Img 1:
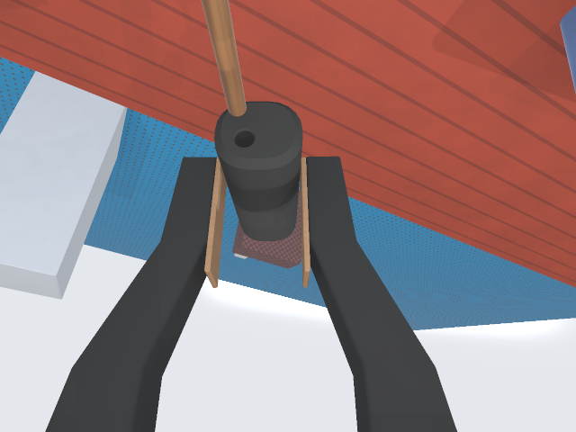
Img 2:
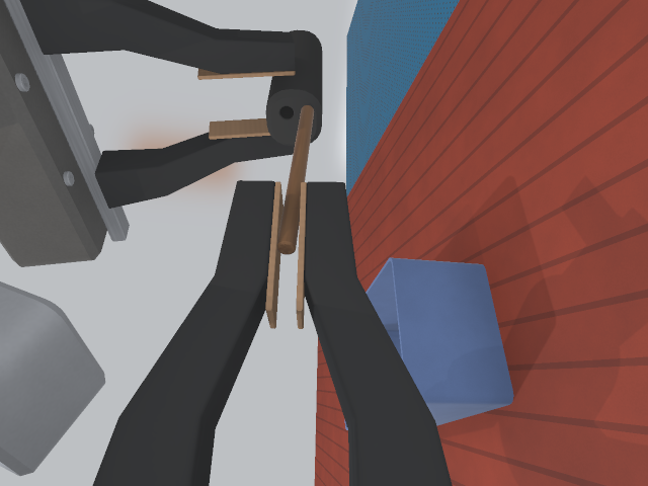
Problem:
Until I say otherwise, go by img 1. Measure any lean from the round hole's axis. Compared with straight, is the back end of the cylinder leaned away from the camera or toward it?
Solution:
Toward the camera

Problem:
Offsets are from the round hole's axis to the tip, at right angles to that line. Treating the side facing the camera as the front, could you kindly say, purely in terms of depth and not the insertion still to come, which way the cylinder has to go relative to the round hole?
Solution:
Toward the front
